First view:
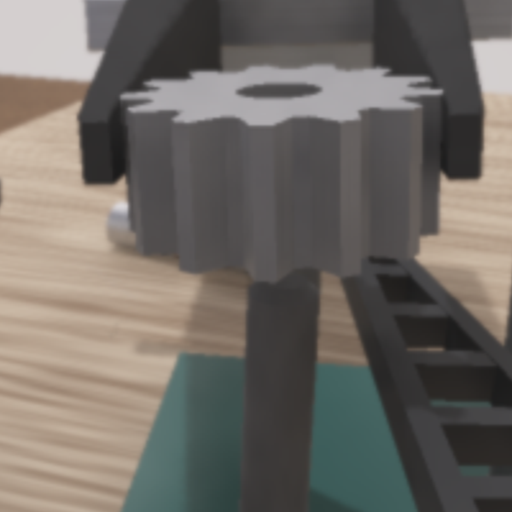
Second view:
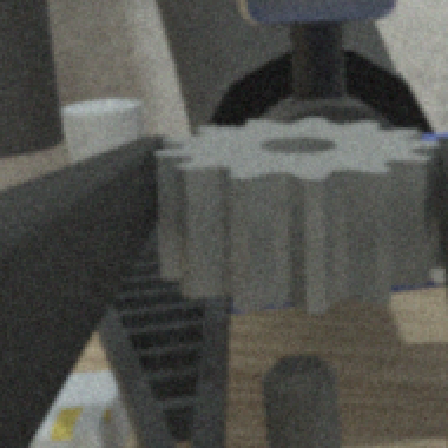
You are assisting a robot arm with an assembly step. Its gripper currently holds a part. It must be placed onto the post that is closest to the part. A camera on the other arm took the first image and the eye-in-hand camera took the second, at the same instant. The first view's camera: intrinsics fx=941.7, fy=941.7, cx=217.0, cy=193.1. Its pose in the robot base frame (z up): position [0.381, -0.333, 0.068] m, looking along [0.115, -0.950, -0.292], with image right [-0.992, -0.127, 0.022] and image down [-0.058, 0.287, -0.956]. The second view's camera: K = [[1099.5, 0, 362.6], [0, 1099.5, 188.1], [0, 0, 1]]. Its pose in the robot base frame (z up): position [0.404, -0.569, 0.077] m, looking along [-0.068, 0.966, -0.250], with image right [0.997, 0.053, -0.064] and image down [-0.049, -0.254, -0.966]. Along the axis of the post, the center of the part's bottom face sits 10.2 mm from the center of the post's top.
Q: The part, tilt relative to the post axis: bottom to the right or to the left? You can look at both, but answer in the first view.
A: Right
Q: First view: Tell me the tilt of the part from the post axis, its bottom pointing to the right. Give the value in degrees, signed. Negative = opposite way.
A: 4
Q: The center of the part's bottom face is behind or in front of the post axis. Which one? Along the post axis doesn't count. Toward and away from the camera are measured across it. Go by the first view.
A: In front
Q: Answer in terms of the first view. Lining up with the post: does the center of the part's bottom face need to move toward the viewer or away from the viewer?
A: Away
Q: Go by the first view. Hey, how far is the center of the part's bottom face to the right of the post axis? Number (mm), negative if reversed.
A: -0.5
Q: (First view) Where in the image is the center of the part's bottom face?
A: (282, 224)
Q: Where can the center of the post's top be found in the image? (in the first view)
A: (284, 280)
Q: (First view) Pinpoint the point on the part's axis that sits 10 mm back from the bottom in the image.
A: (280, 140)
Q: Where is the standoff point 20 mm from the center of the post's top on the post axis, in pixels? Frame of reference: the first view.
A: (291, 126)
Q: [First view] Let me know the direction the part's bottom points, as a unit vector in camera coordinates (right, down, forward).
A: [0.04, 0.96, 0.29]
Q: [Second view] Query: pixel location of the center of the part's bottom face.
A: (299, 264)
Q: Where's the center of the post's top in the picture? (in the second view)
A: (297, 364)
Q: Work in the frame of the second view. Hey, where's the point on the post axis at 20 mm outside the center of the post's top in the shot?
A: (284, 208)
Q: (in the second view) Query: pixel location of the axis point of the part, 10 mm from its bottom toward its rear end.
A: (298, 188)
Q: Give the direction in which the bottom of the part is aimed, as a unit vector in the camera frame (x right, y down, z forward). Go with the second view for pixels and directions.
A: [0.00, 0.97, 0.25]
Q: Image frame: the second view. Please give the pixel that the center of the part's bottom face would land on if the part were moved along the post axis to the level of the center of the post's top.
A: (306, 338)
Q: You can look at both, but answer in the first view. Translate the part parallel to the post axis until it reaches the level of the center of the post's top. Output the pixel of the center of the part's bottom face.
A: (278, 306)
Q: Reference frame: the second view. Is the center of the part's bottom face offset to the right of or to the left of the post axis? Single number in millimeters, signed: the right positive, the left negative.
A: 1.3
